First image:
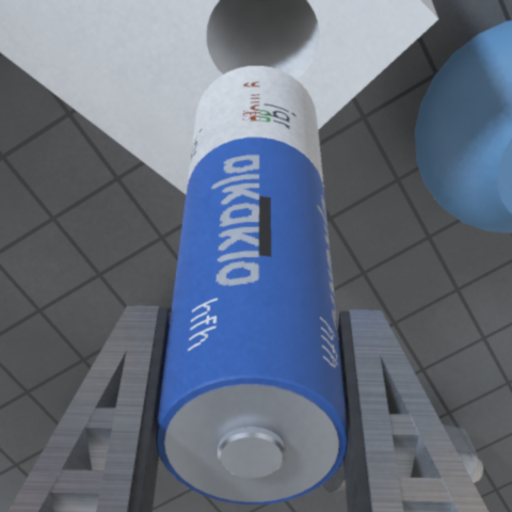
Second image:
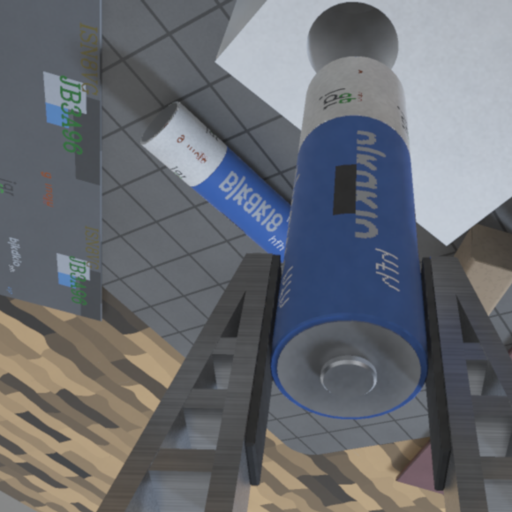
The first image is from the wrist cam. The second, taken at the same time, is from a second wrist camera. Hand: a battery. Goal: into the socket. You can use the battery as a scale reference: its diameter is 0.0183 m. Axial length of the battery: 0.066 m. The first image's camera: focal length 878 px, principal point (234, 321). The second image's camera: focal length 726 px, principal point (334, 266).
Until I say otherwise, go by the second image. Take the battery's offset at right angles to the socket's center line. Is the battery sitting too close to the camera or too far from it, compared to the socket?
Too close

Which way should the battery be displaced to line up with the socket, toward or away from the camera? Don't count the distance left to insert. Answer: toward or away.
away
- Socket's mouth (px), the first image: (262, 37)
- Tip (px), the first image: (256, 122)
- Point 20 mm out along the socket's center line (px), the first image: (262, 88)
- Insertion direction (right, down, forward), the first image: [0.03, -0.65, 0.76]
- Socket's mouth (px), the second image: (352, 47)
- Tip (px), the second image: (355, 102)
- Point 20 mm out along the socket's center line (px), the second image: (351, 90)
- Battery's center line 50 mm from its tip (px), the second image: (350, 285)
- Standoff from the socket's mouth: 27.9 mm
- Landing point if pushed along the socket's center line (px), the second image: (356, 40)
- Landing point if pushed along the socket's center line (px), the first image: (257, 46)
